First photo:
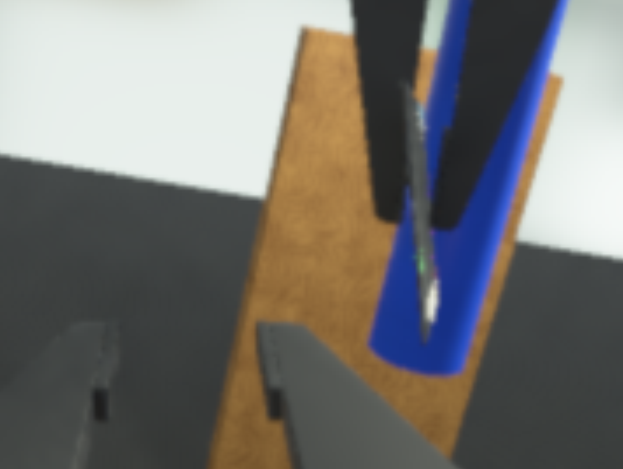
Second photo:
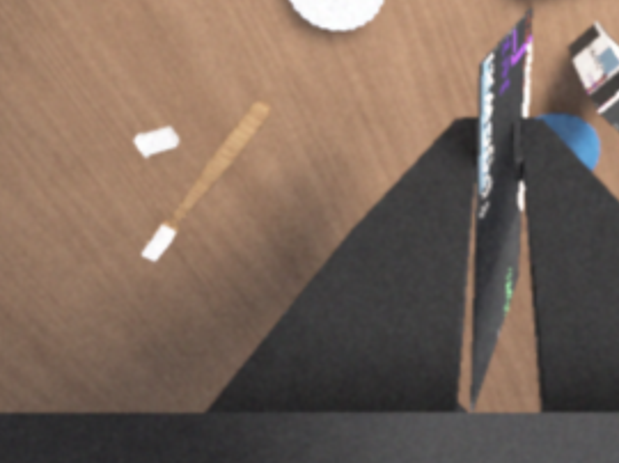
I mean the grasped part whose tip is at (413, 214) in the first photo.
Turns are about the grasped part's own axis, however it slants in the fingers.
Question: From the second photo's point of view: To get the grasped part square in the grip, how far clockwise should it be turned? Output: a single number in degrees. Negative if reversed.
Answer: -13
